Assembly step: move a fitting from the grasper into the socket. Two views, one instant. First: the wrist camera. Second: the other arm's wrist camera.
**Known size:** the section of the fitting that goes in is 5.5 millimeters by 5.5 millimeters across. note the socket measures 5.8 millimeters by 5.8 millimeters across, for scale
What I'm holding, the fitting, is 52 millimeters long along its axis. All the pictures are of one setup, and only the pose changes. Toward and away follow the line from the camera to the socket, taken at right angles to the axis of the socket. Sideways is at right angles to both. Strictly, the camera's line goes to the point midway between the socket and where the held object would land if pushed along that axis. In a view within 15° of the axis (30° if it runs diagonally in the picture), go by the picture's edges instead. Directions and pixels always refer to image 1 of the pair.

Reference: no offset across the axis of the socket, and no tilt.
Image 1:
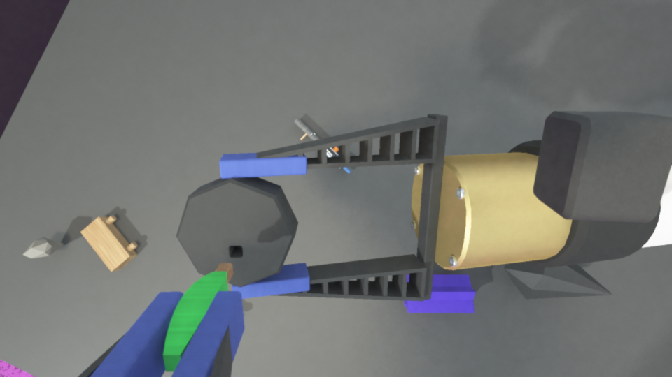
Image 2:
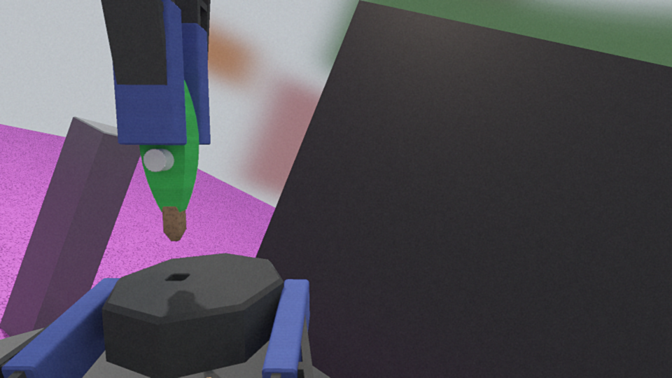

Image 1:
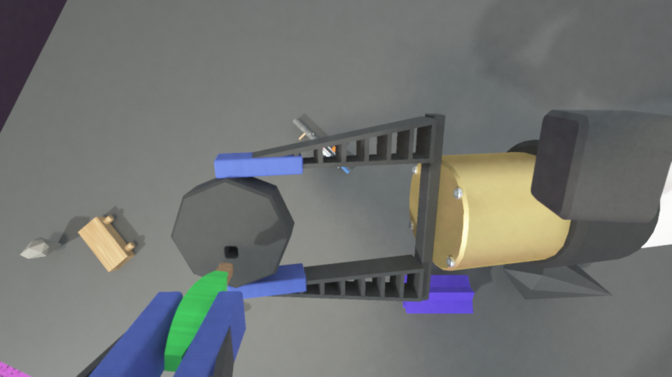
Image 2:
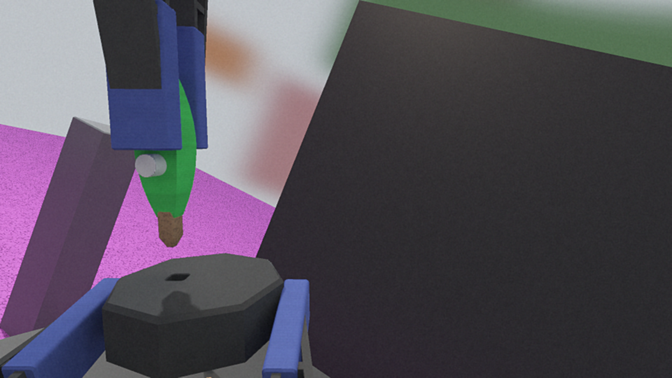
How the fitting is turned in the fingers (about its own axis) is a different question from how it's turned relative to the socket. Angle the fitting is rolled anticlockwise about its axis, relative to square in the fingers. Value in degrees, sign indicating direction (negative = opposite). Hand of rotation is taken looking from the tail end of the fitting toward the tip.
-8
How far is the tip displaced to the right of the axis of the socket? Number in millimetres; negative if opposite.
1.7
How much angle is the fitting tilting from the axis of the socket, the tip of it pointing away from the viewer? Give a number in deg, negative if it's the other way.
0
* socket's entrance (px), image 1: (231, 252)
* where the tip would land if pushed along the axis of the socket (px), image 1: (235, 253)

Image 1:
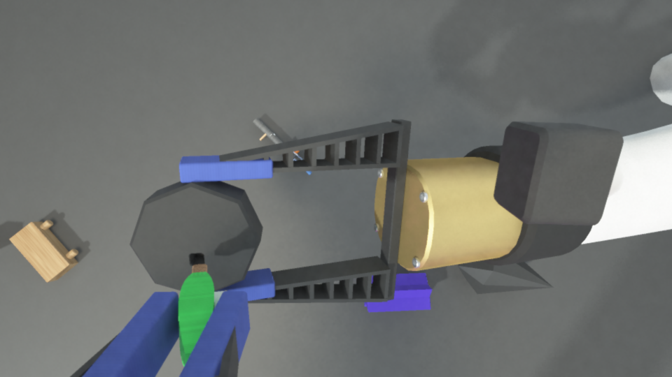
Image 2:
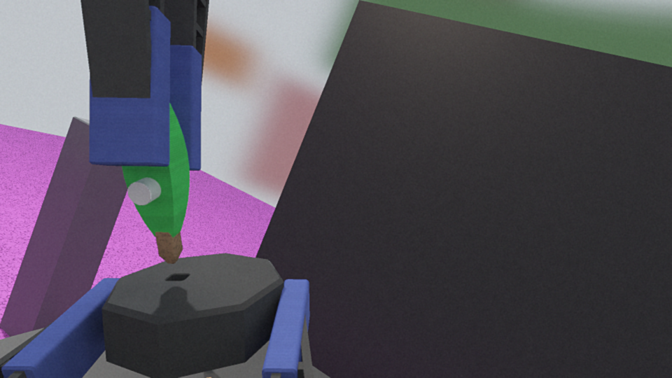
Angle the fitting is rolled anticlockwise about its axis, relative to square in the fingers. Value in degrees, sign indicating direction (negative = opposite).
-6
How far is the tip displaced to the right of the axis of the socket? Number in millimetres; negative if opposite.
2.3
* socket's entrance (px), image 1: (197, 259)
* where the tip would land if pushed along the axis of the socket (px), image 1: (203, 259)

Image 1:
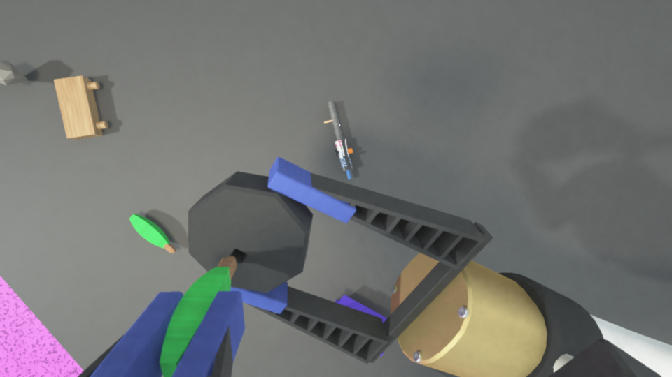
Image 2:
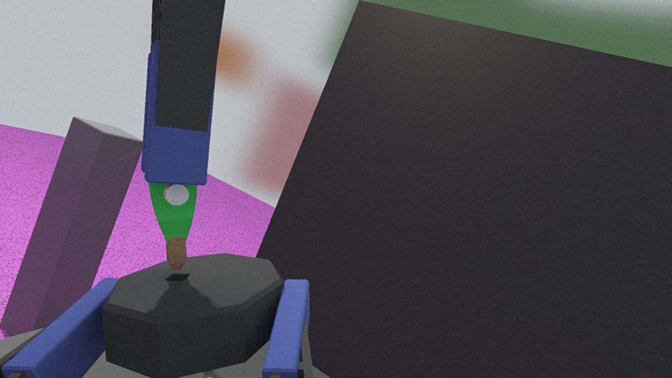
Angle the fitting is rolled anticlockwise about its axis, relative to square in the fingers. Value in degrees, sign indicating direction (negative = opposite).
0
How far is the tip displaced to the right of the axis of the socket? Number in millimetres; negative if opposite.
-1.7
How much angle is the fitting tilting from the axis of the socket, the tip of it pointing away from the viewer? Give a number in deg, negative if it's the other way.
0
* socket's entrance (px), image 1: (238, 256)
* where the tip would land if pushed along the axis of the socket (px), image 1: (233, 255)

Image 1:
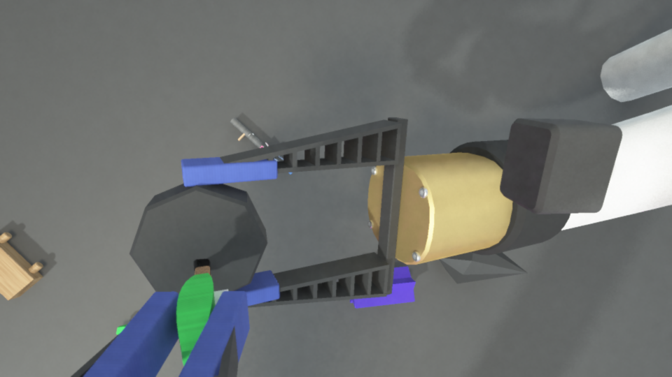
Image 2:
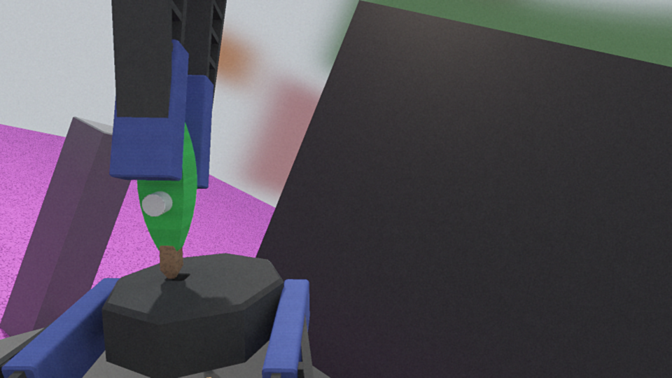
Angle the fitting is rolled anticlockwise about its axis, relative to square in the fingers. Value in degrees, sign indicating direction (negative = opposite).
1
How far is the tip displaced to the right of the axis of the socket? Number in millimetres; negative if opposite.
0.9
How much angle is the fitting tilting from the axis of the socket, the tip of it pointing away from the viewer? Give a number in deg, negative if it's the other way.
3
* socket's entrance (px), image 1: (202, 265)
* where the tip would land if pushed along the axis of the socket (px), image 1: (203, 268)

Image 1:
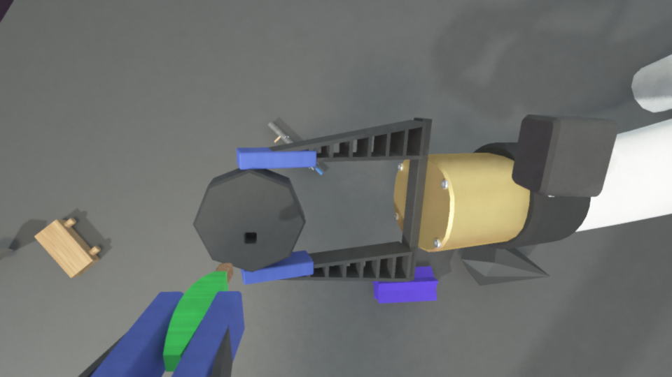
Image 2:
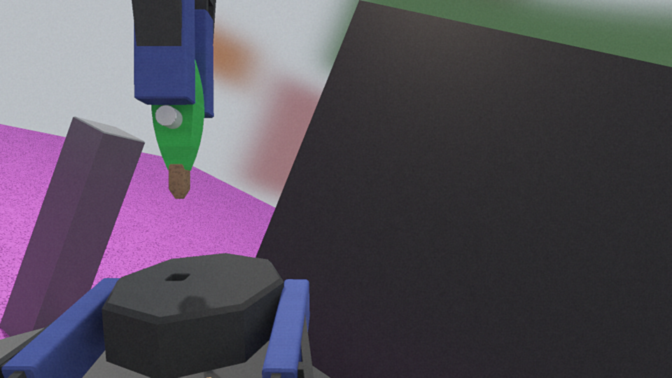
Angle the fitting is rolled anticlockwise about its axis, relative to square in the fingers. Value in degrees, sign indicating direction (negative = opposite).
0
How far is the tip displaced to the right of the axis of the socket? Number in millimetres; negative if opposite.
-6.8
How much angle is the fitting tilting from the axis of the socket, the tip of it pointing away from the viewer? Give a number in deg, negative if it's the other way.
-3
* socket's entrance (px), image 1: (250, 238)
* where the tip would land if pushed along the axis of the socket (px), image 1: (235, 241)
